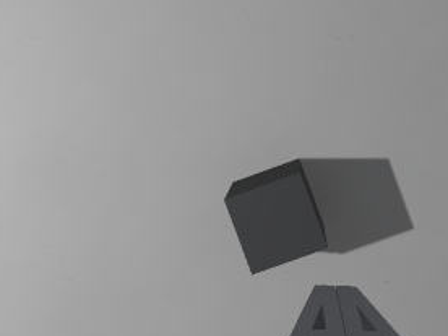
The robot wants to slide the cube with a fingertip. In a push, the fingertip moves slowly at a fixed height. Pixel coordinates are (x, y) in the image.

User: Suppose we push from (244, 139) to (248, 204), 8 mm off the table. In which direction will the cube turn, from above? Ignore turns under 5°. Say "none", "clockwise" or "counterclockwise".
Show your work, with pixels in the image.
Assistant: In the image, it goes mostly down.
The center of mass is at (277, 212). Projected to the push's height, it's at (277, 206).
The push's line passes left of the center of mass.
Pushing down, left of the center of mass, turns it counterclockwise.
Answer: counterclockwise
